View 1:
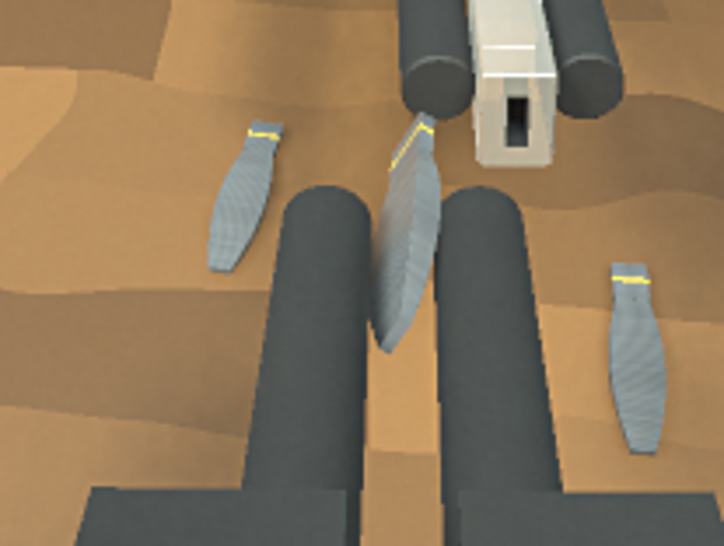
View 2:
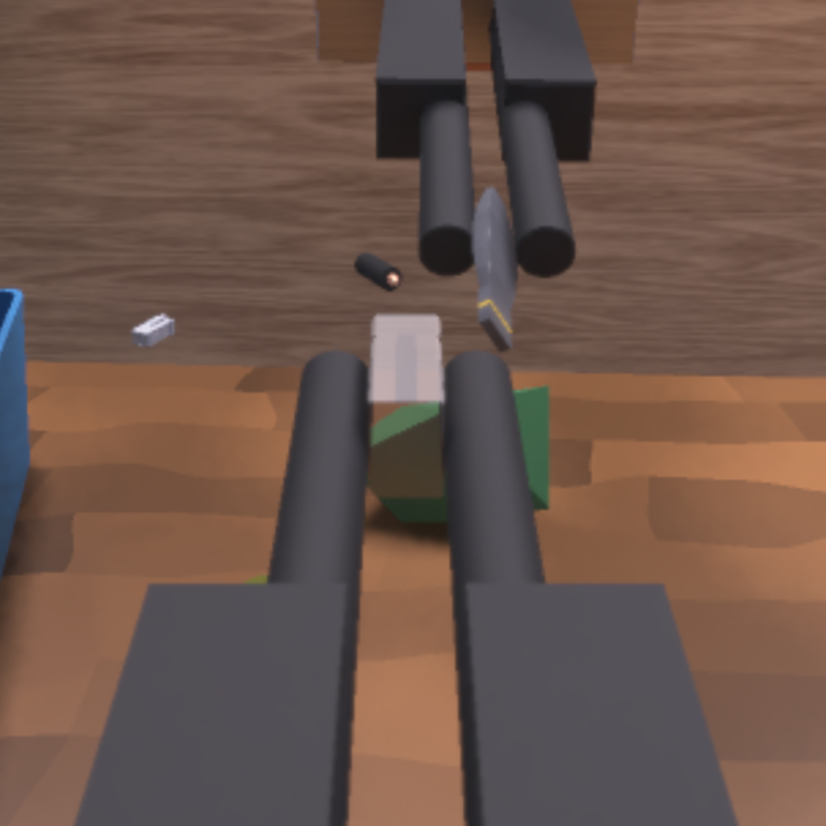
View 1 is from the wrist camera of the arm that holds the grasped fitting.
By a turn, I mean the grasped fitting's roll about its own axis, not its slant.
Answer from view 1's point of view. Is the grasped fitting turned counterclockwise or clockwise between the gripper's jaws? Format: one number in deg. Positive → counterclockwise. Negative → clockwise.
-31
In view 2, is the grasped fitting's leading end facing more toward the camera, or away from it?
toward
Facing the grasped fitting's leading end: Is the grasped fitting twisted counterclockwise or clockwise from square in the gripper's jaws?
counterclockwise
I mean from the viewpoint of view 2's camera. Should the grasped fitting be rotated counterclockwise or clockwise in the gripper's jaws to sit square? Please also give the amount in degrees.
31° clockwise
